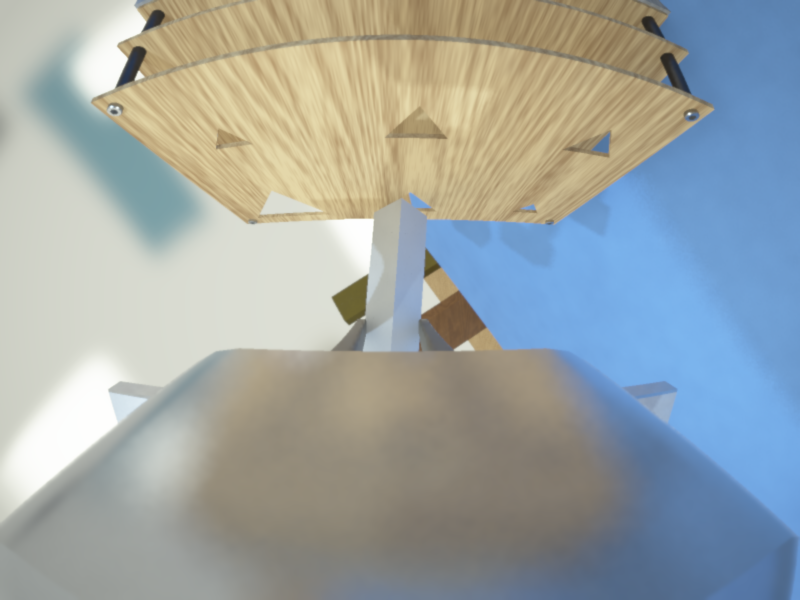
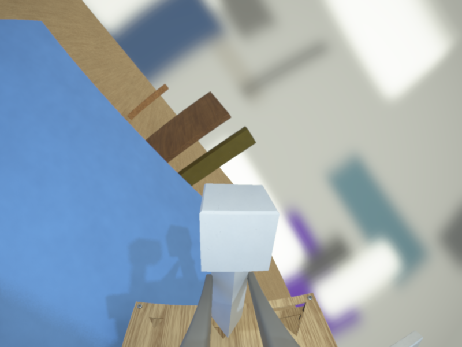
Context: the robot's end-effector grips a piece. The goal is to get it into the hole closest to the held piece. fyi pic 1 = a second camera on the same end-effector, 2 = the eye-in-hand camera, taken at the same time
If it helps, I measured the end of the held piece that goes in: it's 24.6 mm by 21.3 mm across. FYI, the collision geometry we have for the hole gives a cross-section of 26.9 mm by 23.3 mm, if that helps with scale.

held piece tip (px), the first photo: (400, 209)
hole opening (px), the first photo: (408, 205)
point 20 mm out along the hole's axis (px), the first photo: (409, 248)
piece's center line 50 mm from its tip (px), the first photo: (392, 323)
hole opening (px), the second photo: (222, 323)
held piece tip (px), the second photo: (227, 323)
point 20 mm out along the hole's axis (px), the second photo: (221, 311)
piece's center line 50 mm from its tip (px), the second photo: (230, 285)
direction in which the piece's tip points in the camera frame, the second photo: [-0.04, 0.95, 0.30]
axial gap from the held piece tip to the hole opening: 2.5 mm
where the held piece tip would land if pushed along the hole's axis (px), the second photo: (227, 324)
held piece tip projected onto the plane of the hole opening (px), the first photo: (400, 204)
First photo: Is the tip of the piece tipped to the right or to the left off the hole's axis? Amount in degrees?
right, 4°
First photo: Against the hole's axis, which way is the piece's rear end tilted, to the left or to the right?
left
